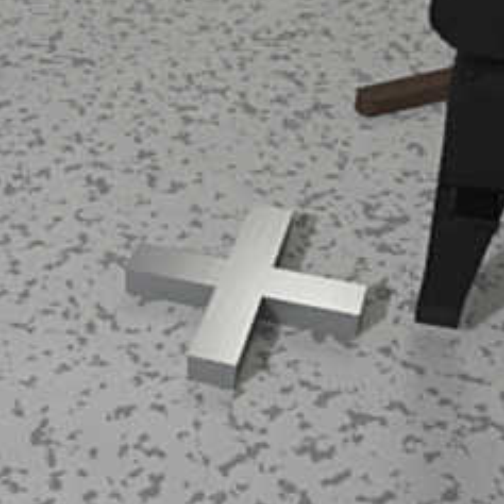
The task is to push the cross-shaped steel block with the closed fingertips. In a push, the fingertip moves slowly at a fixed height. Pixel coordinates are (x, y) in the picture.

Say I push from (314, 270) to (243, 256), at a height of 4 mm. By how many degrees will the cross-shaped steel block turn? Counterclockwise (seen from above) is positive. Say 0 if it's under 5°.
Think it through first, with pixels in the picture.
In the picture, it goes mostly left.
The center of mass is at (243, 289). Projected to the push's height, it's at (243, 295).
The push's line passes above the center of mass.
Pushing left, above the center of mass, turns it counterclockwise.
Answer: 23
